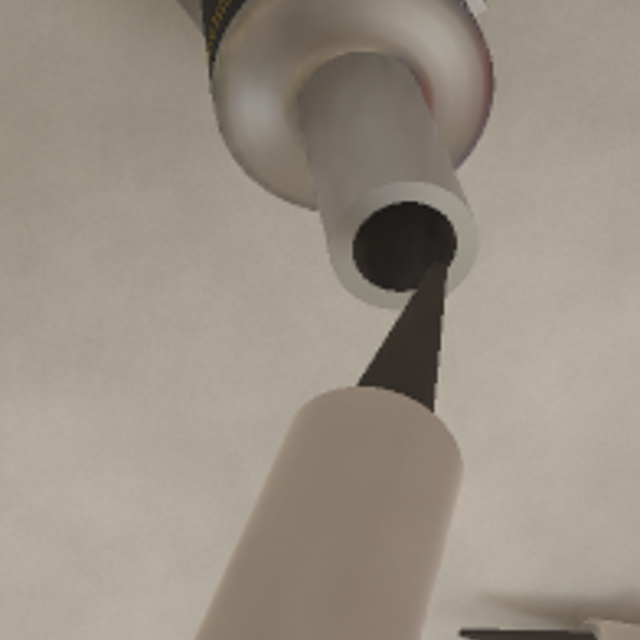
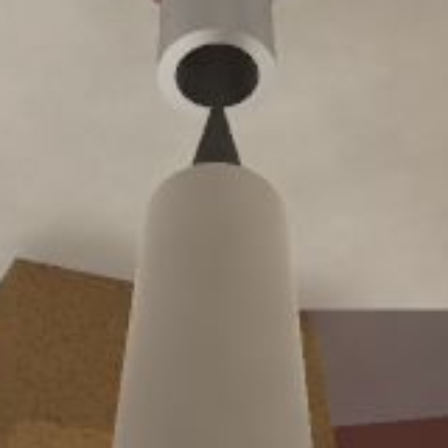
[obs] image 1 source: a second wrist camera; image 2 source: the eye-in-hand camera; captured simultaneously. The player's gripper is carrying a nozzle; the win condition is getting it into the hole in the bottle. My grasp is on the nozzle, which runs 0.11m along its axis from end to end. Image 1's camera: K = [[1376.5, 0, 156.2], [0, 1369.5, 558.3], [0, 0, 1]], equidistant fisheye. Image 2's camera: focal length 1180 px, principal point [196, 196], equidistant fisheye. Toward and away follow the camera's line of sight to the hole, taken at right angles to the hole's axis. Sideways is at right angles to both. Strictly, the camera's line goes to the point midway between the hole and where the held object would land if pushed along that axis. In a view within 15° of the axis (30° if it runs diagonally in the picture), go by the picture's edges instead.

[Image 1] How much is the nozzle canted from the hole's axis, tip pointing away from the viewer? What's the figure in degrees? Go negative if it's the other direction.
+9
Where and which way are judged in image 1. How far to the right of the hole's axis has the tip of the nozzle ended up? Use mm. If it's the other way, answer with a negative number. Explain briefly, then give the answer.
Tip at [438, 269], hole at [404, 247]
Gap along the axis ≈ 3.7 mm
Pushed straight in, it lands at [432, 251]
Its miss has a component of 25.3 px to the right
Scale that way ≈ 9.22 px/mm
Offset = 25.3 / 9.22 = 2.7 mm
So: +2.7
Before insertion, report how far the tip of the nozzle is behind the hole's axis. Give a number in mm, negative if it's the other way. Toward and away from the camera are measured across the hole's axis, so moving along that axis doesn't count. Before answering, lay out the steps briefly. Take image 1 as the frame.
Image 1: tip at [438, 269], hole at [404, 247]
Image 2: tip at [217, 111], hole at [217, 76]
Let g be the gap along the axis, d the offset away from image 1's camera, and s the offset to the right in image 1
s ≈ 2.7 mm
In image 1 it looks 3.2 mm out along the axis: 0.54 g + 0.84 d - 0.01 s = 3.2
In image 2 it looks -0.1 mm across the axis (right is positive): -0.88 d + 0.47 s = -0.1
Solving: g = 3.6 mm, d = 1.6 mm
So: +1.6
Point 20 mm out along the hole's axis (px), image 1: [437, 354]
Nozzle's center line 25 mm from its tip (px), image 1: [395, 397]
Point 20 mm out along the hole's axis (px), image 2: [219, 178]
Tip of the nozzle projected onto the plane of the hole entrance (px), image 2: [217, 94]
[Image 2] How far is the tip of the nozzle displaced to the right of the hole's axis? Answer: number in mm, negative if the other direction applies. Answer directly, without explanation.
-0.1
